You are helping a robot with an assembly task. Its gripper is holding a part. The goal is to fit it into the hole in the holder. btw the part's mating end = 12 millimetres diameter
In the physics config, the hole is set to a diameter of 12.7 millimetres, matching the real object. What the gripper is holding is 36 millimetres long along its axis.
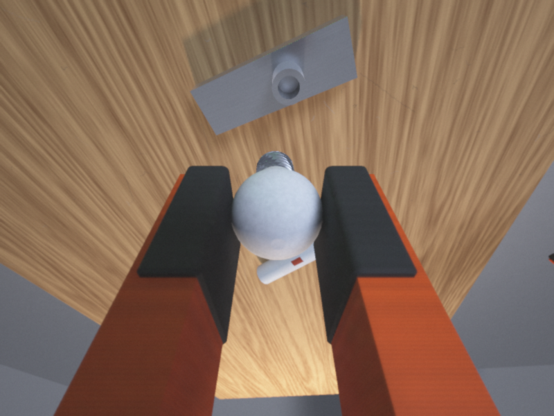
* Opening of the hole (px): [288, 87]
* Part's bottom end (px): [274, 167]
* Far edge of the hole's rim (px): [289, 99]
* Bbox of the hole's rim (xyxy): [277, 75, 299, 99]
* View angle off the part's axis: 24.5°
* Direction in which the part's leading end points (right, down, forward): [-0.03, -0.56, 0.83]
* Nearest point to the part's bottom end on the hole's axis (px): [298, 168]
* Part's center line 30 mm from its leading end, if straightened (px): [274, 240]
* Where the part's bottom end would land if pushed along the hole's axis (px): [275, 87]

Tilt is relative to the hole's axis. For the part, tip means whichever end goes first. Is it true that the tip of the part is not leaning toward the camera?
Yes

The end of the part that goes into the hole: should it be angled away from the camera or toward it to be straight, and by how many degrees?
Toward the camera, 8.0°

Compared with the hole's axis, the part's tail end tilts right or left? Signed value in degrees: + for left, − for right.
-2.1
